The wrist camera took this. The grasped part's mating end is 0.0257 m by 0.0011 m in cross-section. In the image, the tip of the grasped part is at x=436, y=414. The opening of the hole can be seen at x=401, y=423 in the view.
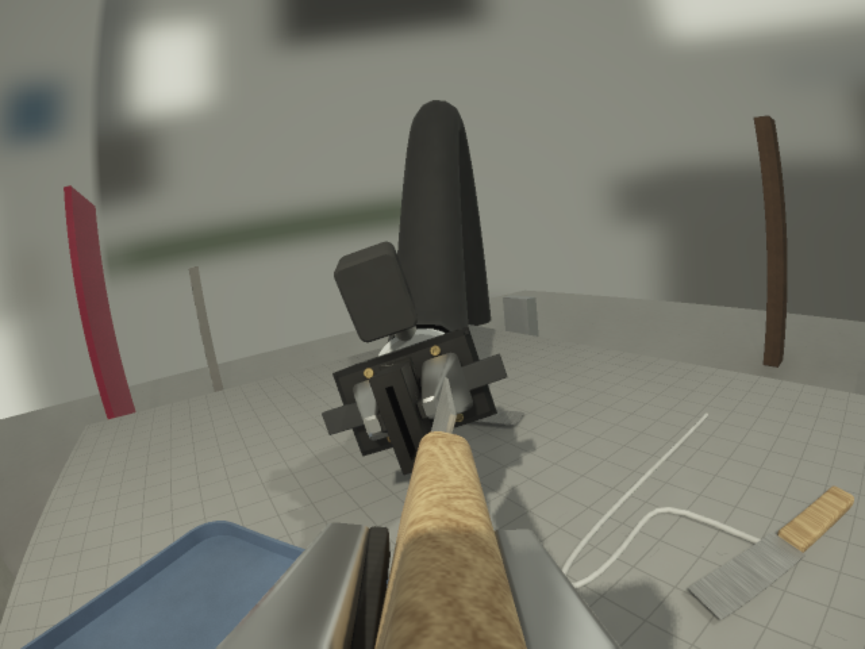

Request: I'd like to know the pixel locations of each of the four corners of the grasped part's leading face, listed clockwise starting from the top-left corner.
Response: x=444, y=377, x=446, y=377, x=428, y=450, x=426, y=449

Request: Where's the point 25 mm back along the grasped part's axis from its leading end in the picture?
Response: x=436, y=432

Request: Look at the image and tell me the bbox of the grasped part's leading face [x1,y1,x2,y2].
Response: [426, 377, 446, 450]

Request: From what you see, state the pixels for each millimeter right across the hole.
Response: 2.9

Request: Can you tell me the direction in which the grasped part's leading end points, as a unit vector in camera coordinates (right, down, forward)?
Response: [0.01, 0.02, 1.00]

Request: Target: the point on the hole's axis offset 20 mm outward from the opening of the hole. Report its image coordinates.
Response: x=396, y=437

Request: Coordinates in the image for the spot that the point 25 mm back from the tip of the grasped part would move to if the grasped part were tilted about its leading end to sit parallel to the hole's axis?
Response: x=436, y=432

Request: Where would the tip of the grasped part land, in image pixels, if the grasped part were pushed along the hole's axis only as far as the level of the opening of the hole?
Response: x=436, y=409

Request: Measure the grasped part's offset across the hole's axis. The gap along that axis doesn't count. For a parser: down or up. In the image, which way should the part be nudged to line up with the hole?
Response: down

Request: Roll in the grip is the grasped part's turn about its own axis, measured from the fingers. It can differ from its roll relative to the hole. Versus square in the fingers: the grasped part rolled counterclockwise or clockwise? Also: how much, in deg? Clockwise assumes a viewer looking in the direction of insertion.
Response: 12 degrees clockwise

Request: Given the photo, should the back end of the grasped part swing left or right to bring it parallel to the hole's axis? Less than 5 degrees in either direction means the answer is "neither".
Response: neither

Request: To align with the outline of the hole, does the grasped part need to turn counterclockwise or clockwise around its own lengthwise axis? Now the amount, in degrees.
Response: 33 degrees counterclockwise

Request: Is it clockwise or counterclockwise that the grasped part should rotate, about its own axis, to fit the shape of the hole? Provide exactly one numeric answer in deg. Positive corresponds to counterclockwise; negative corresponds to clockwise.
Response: 33
